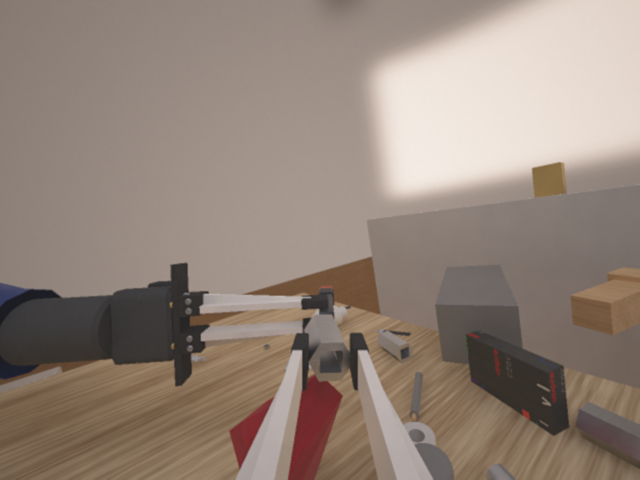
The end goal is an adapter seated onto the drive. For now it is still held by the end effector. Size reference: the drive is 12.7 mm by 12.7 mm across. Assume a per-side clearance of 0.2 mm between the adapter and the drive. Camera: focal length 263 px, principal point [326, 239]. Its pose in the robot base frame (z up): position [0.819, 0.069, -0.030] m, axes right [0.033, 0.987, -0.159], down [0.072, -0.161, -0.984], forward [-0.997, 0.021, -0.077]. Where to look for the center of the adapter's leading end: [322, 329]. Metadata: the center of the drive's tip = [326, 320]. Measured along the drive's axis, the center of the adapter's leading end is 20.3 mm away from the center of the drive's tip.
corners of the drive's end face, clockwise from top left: [319, 313], [333, 313], [333, 326], [320, 327]
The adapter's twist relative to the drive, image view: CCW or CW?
CW
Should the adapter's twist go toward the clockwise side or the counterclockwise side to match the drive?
counterclockwise
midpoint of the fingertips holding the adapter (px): [329, 351]
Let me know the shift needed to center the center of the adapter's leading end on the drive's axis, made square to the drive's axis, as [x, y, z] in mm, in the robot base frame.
[0.0, 3.7, 0.2]
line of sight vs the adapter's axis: 24°
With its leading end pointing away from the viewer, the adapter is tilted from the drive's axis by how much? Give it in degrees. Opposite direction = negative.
-5
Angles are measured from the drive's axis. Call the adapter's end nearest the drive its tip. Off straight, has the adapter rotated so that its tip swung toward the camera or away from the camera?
Toward the camera
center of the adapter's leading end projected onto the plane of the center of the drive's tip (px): [322, 321]
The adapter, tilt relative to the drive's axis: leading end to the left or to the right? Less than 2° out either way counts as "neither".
left
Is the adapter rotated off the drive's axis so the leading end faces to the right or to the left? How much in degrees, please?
left, 7°
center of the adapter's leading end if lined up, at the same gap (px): [327, 328]
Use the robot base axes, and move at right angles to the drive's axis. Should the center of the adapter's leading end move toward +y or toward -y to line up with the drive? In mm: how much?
+y, 4 mm
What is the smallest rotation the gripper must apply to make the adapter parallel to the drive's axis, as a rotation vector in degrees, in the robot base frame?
[0, -6, -6]
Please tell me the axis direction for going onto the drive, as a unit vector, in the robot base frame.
[-1.00, 0.01, -0.08]
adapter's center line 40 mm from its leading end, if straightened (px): [321, 351]
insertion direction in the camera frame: [-0.01, 0.01, 1.00]
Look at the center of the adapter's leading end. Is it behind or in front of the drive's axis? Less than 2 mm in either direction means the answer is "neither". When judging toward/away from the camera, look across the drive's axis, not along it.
neither
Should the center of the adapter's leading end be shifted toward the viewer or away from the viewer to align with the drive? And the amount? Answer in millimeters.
toward, 1 mm
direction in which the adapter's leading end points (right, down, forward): [-0.13, -0.08, 0.99]
